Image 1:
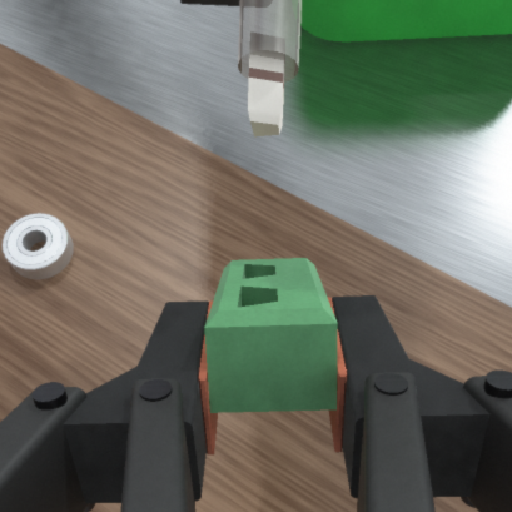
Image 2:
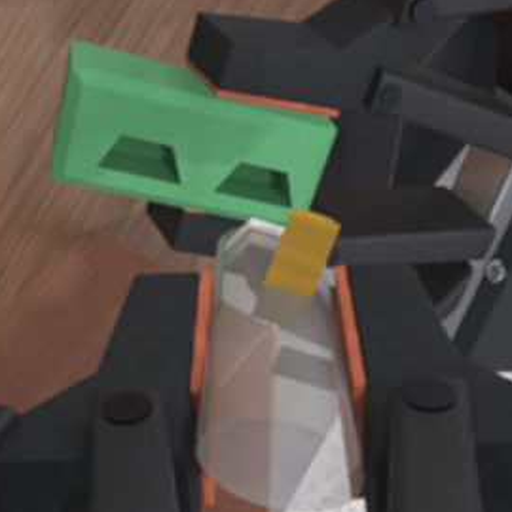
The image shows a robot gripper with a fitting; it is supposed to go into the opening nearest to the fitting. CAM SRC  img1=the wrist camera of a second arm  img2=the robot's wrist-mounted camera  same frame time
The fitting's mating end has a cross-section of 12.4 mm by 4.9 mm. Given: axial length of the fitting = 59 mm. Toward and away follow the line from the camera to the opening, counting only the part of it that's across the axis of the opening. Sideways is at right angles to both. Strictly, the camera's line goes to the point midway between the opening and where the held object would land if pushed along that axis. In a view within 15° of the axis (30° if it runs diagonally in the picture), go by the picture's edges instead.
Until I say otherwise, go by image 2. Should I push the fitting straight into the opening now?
Not yet. Swing the fitting's back end 6° right and 10° away from the camera, pivoting on its tip. Roll it 2° counterclockwise, as seen from its back end. Shift the fitting 1.4 mm right and 3.6 mm away from the camera. Then push it straight in.
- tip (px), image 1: (265, 129)
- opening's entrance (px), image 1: (258, 295)
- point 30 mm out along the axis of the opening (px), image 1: (251, 97)
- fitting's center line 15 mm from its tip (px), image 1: (269, 26)
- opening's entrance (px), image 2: (258, 184)
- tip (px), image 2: (271, 238)
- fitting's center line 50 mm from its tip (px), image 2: (278, 412)
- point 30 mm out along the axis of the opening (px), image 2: (294, 268)
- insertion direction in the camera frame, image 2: [-0.17, -0.56, 0.81]
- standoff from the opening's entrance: 25.5 mm
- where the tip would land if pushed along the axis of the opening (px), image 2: (243, 169)
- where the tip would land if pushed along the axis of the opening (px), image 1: (270, 290)
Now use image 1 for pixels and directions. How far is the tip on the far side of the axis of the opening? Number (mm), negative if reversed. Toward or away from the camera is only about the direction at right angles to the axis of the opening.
3.4
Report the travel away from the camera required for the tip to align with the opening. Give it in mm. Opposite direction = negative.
-3.4
